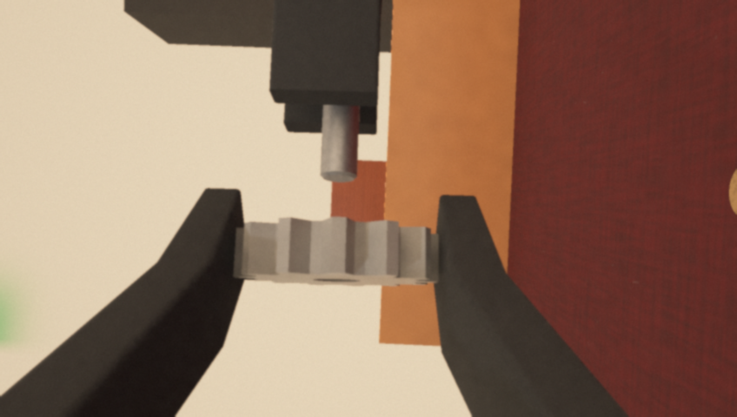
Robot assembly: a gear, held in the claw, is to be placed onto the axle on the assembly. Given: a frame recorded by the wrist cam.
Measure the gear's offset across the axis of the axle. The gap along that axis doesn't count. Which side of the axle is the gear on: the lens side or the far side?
the far side

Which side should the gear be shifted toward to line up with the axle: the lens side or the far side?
the lens side

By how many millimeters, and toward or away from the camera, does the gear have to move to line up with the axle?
3.8 mm toward the camera.
